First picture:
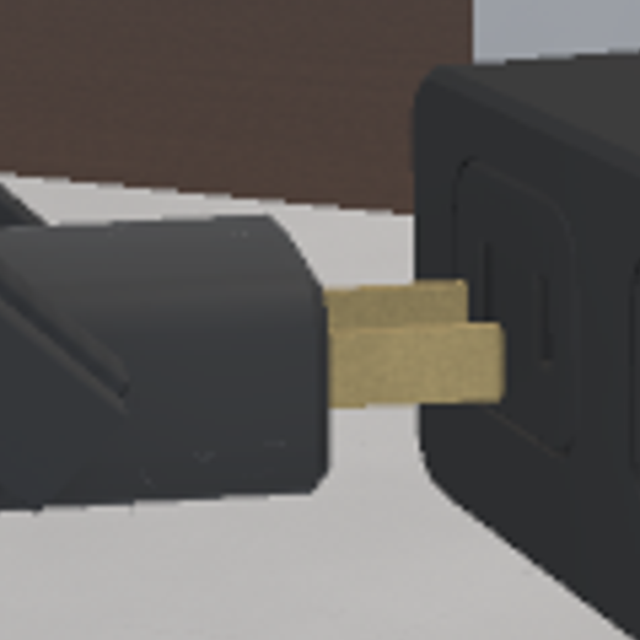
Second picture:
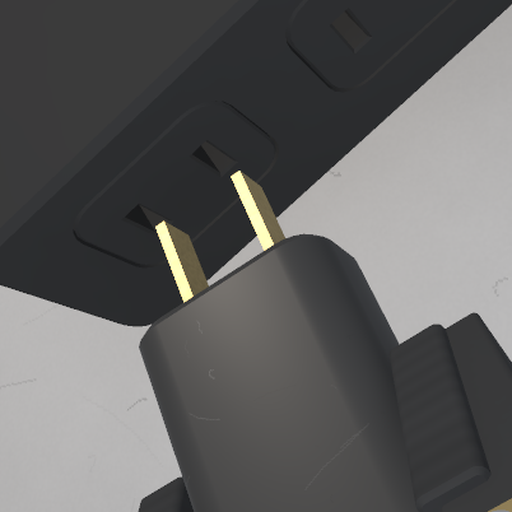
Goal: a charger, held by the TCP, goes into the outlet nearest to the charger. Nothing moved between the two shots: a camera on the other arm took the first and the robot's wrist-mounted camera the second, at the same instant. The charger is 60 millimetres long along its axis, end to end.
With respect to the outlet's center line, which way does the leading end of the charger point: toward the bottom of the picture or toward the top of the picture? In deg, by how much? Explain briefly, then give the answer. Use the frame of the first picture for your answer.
Leading end at (484, 338)
30 mm back along its center line: (134, 358)
If it were straight, that would be at (146, 372)
The difference has a component of 15.1 px toward the top of the picture
At about 12.04 px/mm, that's 15.1 / 12.04 = 1.3 mm
Its back end leans asin(1.3 / 30) = 2° that way, so its leading end points toward the bottom of the picture
Answer: 2 degrees down

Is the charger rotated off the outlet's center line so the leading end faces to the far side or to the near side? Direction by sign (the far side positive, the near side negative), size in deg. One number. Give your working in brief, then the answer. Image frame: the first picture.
If it were straight, the charger would be seen about 69° from end-on
It's seen about 78° from end-on
Its back end leans 78 - 69 = 9° to the far side, so its leading end points to the near side
Answer: -9

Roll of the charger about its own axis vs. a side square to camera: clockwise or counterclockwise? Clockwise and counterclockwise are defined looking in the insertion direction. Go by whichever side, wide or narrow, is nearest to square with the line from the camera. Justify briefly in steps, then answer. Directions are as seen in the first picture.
Across its leading end, its midline runs from (483, 303) to (484, 374)
Square to the camera, that would run from (481, 301) to (486, 376)
So it's rolled about 17° clockwise
Answer: Clockwise

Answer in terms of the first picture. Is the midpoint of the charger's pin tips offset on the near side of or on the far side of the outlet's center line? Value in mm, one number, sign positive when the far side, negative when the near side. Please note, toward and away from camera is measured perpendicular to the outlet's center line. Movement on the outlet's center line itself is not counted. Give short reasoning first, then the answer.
The first picture: leading end at (484, 338), outlet at (513, 304)
The second picture: leading end at (208, 204), outlet at (181, 190)
Let g be the gap along the axis, d the offset away from the first picture's camera, and s the offset downward in the first picture
s ≈ 2.6 mm
In the first picture it looks 2.7 mm out along the axis: 0.93 g + 0.37 d = 2.7
In the second picture it looks 2.0 mm across the axis (right is positive): -0.84 d + 0.54 s = 2.0
Solving: g = 3.2 mm, d = -0.7 mm
Answer: -0.7
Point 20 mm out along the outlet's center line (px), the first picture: (291, 326)
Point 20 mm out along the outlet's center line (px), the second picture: (250, 296)
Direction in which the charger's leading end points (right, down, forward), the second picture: [-0.39, -0.76, 0.51]
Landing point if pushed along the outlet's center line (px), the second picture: (197, 188)
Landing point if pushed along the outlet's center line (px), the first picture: (519, 335)

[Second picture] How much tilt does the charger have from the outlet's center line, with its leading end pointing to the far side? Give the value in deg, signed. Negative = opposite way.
-3

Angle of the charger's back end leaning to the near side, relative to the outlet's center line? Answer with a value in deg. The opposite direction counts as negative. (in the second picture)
-3
